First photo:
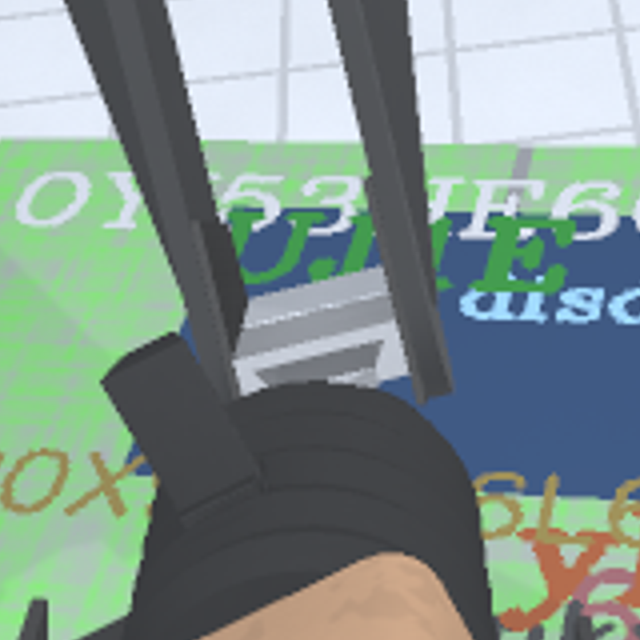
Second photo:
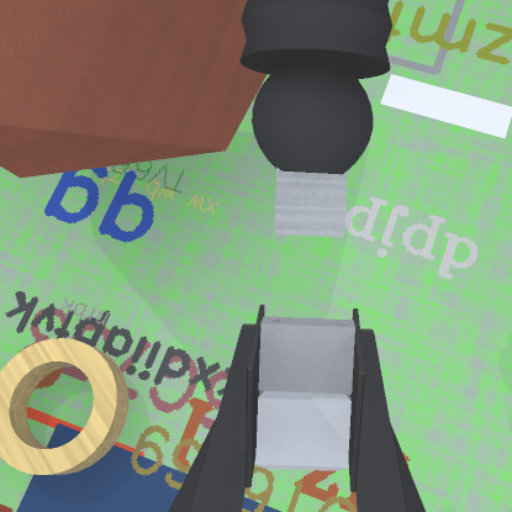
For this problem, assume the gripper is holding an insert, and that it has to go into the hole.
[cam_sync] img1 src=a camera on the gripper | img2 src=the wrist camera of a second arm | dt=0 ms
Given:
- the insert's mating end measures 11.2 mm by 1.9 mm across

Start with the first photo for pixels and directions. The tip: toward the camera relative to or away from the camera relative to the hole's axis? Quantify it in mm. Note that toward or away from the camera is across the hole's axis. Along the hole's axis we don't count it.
toward, 0.7 mm
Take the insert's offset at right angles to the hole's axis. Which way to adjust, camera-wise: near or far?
Far.
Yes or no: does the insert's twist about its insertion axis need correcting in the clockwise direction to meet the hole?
Yes
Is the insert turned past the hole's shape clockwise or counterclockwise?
counterclockwise
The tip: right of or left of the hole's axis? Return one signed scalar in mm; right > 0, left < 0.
0.4
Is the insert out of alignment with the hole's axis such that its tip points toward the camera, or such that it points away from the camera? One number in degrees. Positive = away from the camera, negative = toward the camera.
-4
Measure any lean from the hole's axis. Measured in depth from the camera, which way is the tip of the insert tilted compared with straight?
Toward the camera
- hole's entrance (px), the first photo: [321, 367]
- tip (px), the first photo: [320, 405]
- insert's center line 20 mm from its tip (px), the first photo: [317, 502]
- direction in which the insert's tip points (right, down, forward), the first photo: [-0.03, -0.30, 0.95]
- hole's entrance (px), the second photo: [308, 321]
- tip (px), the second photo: [308, 235]
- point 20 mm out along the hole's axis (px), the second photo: [314, 196]
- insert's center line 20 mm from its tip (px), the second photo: [313, 106]
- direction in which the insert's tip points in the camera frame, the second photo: [-0.04, 1.00, 0.04]
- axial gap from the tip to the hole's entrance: 13.8 mm
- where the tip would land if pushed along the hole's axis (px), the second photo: [304, 322]
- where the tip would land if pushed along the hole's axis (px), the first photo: [326, 359]
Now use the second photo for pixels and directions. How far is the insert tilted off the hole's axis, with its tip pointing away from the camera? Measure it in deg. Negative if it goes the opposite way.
-4
